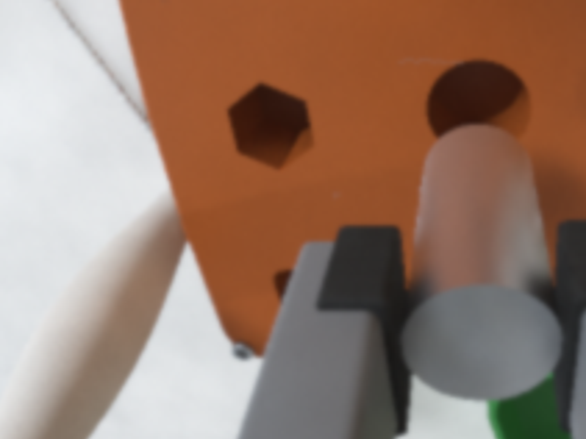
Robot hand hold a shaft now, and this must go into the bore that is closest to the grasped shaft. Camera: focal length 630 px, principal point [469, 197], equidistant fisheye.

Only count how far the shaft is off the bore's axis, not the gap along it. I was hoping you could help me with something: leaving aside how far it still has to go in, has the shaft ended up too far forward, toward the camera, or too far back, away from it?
back
